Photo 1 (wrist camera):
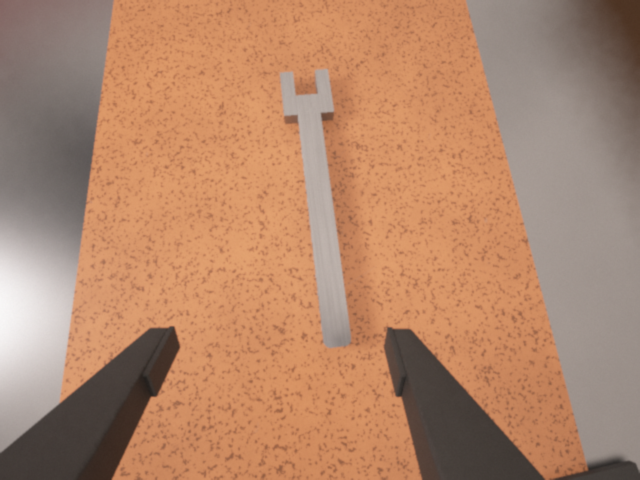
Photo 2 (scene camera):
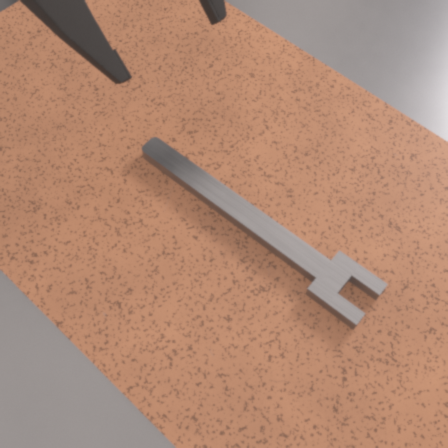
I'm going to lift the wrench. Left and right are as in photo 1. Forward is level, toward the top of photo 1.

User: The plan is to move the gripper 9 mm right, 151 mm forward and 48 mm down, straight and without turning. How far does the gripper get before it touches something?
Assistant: All the way
